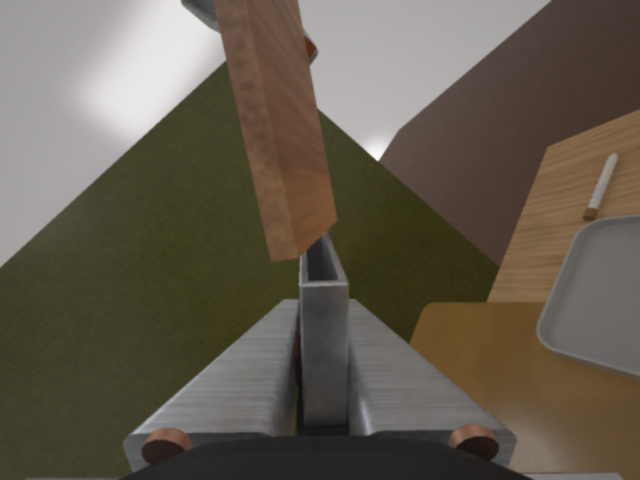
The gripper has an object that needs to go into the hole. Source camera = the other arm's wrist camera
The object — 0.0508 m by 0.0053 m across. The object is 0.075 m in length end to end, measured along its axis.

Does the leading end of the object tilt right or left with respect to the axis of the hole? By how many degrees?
Right, 10 degrees
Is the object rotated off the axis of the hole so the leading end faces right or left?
Right
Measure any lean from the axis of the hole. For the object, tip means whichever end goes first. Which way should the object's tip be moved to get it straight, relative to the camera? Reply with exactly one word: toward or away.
away
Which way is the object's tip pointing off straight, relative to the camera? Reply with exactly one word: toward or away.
toward
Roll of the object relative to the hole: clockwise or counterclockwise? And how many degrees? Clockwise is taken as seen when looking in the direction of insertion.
Clockwise, 15 degrees
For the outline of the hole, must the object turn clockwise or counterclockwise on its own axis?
Counterclockwise
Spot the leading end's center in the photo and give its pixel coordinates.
[315, 234]
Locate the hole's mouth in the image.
[317, 245]
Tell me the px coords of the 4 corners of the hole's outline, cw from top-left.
[306, 228], [321, 227], [339, 279], [308, 281]
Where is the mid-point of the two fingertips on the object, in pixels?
[281, 19]
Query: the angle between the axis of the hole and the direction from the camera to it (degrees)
75 degrees
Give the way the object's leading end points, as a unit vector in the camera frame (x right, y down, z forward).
[0.19, 0.97, 0.15]
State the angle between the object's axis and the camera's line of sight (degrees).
82 degrees
